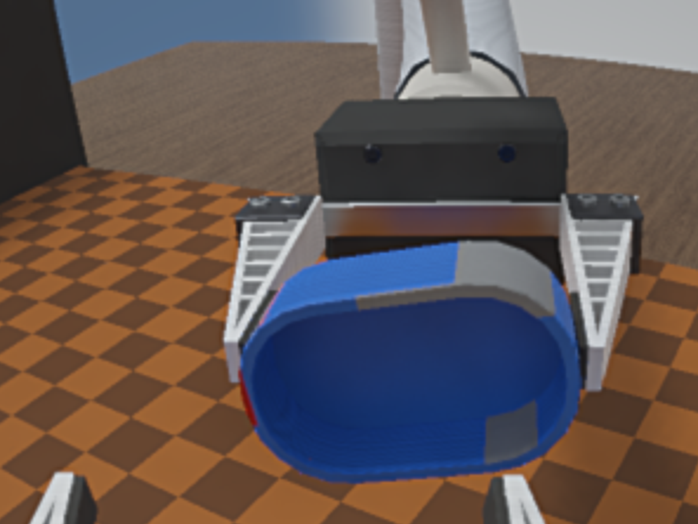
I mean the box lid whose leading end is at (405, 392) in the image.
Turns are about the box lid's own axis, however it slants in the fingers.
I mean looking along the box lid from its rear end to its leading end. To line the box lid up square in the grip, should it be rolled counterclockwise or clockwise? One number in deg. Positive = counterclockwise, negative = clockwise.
8
